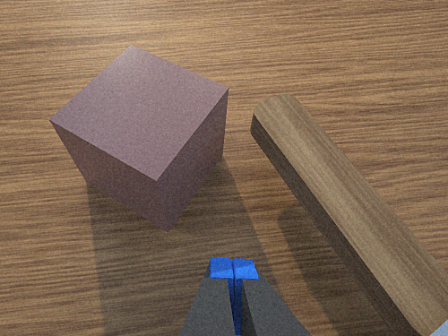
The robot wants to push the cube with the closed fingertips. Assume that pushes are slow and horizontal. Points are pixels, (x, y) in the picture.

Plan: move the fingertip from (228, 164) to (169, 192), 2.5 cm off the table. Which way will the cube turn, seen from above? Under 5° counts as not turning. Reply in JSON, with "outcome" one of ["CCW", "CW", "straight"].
{"outcome": "CW"}
